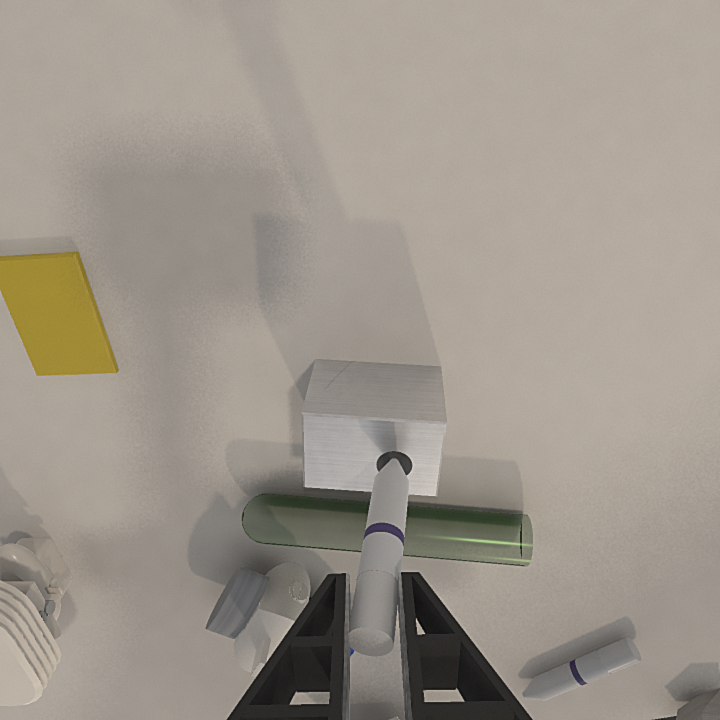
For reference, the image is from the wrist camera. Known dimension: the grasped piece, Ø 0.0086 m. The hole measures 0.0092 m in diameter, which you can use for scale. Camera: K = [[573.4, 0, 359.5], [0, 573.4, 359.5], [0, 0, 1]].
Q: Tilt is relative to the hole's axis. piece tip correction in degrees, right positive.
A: -4
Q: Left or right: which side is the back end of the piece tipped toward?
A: Left
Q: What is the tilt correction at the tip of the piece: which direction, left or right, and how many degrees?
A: Left, 4°
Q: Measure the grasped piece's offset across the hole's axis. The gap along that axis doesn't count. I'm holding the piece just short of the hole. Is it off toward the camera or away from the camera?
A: It's off toward the camera.
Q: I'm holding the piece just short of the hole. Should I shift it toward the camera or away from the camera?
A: I should shift it away from the camera.
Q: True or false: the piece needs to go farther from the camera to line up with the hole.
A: True
